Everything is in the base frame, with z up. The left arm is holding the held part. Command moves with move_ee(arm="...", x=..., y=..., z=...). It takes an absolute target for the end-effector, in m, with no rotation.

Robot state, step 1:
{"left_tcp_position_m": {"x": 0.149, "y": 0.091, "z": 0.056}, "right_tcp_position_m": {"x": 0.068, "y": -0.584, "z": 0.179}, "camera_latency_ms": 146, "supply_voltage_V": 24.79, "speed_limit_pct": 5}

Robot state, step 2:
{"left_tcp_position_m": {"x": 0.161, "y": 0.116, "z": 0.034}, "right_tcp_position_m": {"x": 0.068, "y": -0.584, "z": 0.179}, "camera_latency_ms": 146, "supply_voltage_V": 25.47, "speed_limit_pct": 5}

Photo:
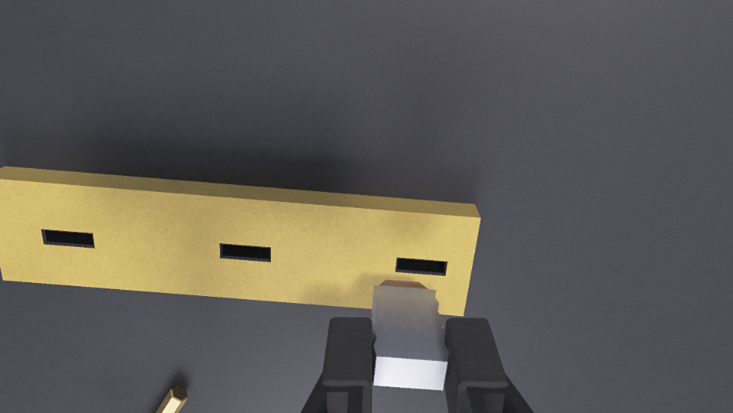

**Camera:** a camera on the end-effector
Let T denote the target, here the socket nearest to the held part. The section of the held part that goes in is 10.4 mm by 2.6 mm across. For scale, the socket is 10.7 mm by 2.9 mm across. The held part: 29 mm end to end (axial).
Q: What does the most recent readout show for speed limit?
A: 5%
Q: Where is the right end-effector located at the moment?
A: {"x": 0.068, "y": -0.584, "z": 0.179}
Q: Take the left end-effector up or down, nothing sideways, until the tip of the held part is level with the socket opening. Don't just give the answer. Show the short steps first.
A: Now at {"x": 0.161, "y": 0.116, "z": 0.034}
Move by {"x": 0.000, "y": 0.000, "z": -0.006}
x: 0.161 + 0.000 = 0.161
y: 0.116 + 0.000 = 0.116
z: 0.034 - 0.006 = 0.028
Final answer: move_ee(arm="left", x=0.161, y=0.116, z=0.028)
